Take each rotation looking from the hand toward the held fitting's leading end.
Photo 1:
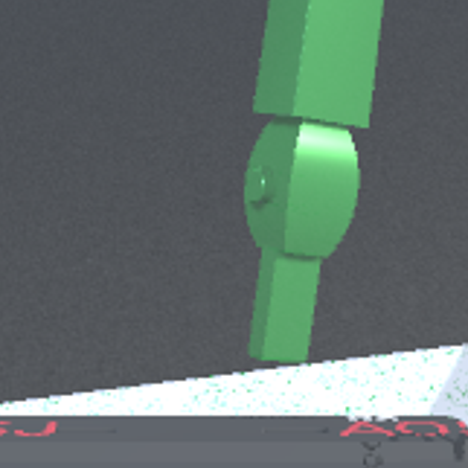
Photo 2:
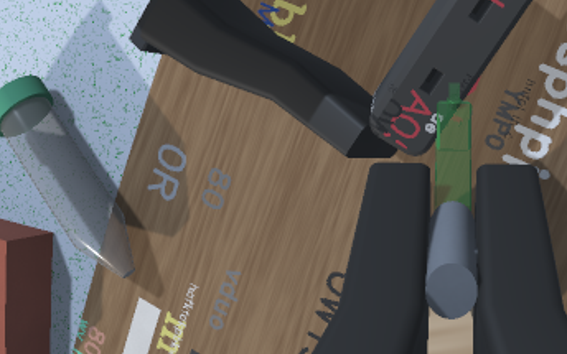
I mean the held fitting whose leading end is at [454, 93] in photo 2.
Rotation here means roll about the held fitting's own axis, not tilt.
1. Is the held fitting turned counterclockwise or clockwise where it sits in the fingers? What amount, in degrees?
0.0°
